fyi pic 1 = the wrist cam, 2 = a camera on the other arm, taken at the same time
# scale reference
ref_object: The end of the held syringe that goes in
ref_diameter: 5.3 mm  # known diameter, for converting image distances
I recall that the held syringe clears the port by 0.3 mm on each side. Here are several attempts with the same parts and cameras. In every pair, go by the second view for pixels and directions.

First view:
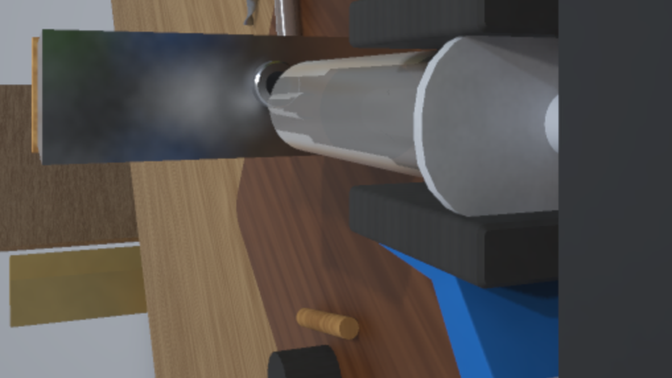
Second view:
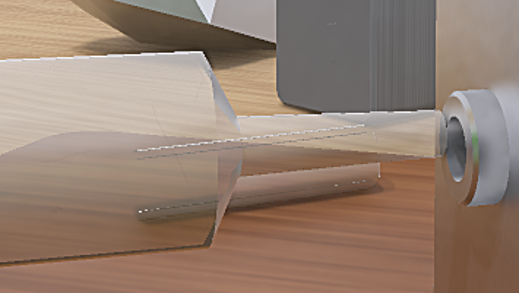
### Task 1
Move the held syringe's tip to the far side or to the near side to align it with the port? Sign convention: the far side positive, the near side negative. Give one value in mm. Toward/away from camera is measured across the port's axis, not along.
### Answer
-4.0
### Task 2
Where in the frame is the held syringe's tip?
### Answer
(439, 133)

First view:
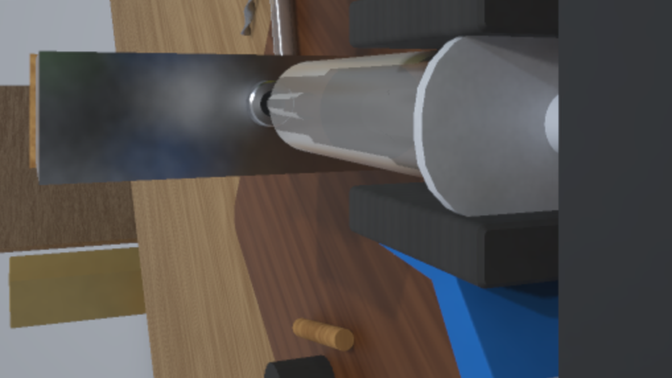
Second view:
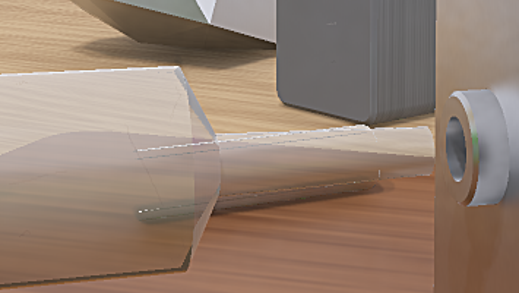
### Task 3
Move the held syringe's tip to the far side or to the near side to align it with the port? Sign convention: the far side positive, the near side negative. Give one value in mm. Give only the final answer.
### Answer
0.0
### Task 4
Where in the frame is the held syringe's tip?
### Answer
(427, 150)

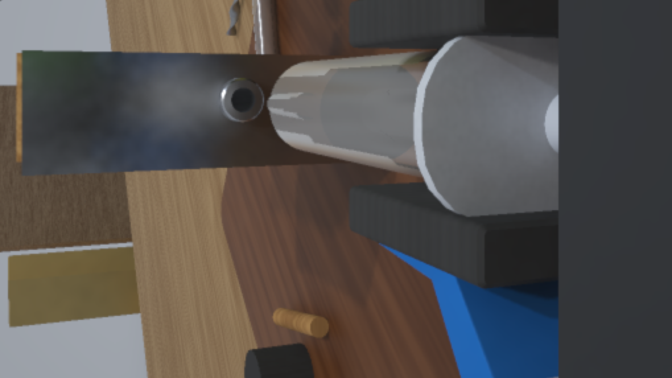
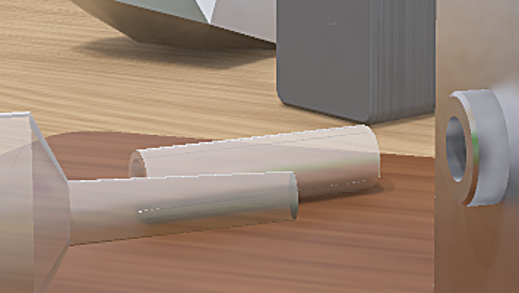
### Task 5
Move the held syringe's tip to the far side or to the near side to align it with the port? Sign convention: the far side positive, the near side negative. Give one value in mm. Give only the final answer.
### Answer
-1.5
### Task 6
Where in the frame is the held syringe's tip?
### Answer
(293, 195)

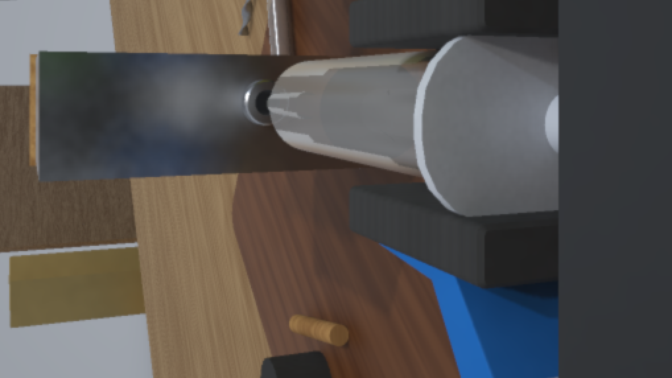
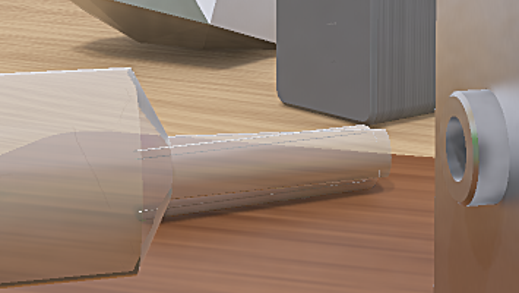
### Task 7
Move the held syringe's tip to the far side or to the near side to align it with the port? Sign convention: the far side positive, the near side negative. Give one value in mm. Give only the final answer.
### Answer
0.0
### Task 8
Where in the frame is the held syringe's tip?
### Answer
(384, 152)
